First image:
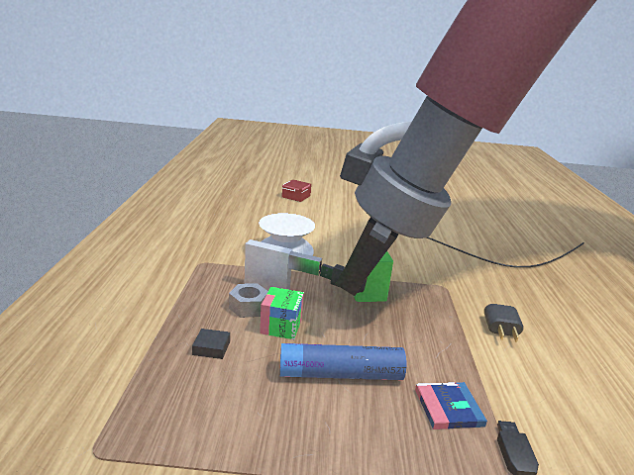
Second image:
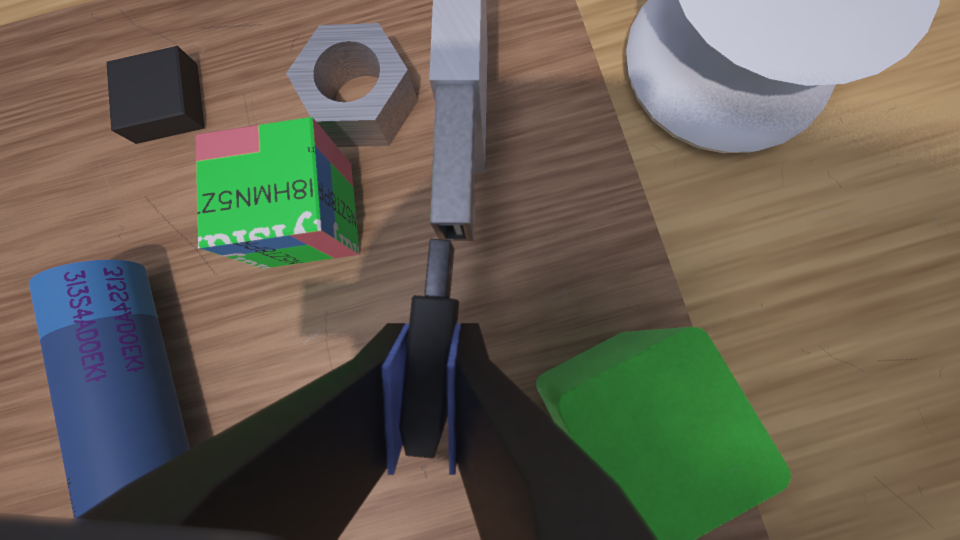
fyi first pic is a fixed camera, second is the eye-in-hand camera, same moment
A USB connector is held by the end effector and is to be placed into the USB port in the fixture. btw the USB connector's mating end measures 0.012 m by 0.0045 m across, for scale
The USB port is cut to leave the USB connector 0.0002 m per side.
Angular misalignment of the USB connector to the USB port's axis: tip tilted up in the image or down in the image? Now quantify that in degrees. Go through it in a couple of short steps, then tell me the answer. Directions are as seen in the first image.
Tip at [321, 269]
30 mm back along its center line: [351, 280]
If it were straight, that would be at [352, 277]
The difference has a component of 3.3 px down in the image
At about 1.08 px/mm, that's 3.3 / 1.08 = 3.1 mm
Its back end leans asin(3.1 / 30) = 6° that way, so its tip points up in the image
=> 6° up
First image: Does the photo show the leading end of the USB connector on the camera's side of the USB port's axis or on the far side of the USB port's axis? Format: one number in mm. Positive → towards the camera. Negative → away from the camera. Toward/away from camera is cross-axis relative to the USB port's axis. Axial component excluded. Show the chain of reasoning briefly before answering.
The first image: tip at [321, 269], USB port at [320, 267]
The second image: tip at [442, 243], USB port at [453, 232]
Let g be the gap along the axis, d the offset away from the first image's camera, and s the offset downward in the first image
s ≈ 2.1 mm
In the first image it looks 1.8 mm out along the axis: 0.97 g + 0.25 d = 1.8
In the second image it looks -2.3 mm across the axis (right is positive): 0.92 d - 0.39 s = -2.3
Solving: g = 2.3 mm, d = -1.6 mm
=> 1.6
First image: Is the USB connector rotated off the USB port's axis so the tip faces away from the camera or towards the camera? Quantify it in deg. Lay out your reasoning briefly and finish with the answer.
If it were straight, the USB connector would be seen about 76° from end-on
It's seen about 75° from end-on
Its back end leans 76 - 75 = 1° towards the camera, so its tip points away from the camera
=> 1° away
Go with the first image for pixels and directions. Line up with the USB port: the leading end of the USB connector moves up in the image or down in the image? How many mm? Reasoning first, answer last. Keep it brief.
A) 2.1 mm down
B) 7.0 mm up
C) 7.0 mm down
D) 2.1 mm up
Tip at [321, 269], USB port at [320, 267]
Gap along the axis ≈ 2.3 mm
Pushed straight in, it lands at [319, 269]
Its miss has a component of 2.2 px down in the image
Scale that way ≈ 1.06 px/mm
Offset = 2.2 / 1.06 = 2.1 mm
=> D
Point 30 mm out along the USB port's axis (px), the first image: [350, 274]
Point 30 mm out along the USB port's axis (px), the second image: [448, 372]
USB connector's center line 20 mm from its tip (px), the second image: [434, 334]
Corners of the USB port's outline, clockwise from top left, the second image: [438, 224], [462, 224], [466, 239], [445, 239]
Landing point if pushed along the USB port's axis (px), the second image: [443, 233]
